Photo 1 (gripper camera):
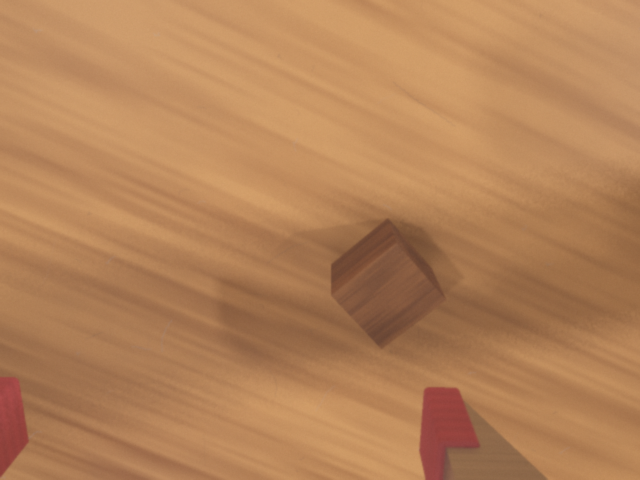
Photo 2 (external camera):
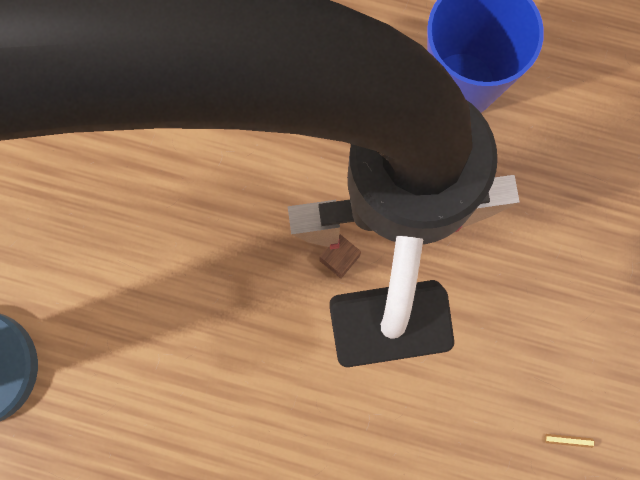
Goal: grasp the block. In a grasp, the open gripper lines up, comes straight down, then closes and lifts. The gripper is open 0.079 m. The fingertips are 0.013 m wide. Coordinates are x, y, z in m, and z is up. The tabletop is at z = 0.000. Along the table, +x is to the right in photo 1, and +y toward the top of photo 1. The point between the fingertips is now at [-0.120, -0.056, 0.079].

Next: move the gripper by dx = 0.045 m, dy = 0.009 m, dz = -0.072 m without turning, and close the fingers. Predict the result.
It's held firmly, and lifts cleanly.
